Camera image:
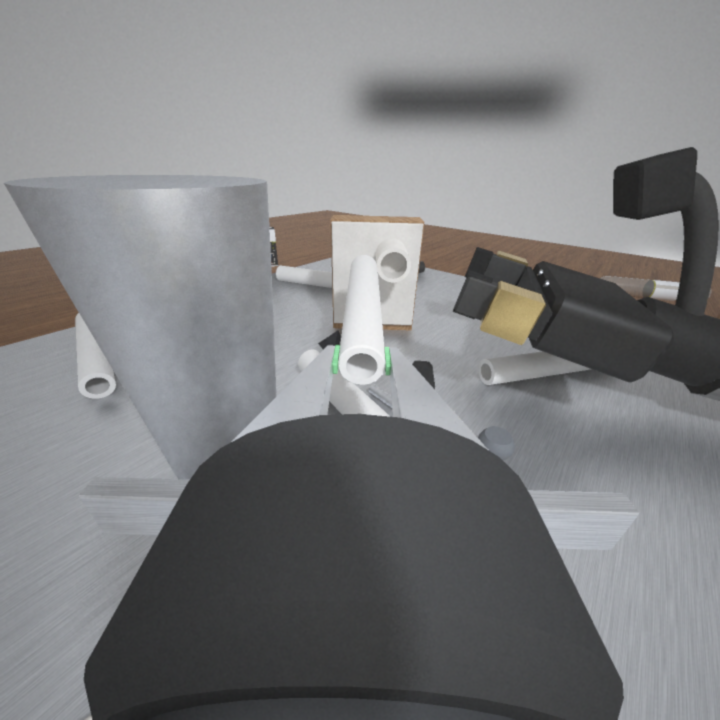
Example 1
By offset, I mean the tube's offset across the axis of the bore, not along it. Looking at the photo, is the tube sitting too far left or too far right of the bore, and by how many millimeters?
Too far left, 23.5 mm

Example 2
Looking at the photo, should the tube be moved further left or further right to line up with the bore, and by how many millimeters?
Further right, 23.5 mm

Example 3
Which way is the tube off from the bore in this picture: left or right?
left

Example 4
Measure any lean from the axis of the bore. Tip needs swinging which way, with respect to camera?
Away from the camera.

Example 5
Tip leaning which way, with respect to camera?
Toward the camera.

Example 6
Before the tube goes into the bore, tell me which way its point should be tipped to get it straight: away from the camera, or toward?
Away

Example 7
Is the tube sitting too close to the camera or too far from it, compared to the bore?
Too close

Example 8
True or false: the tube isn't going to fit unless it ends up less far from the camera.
False
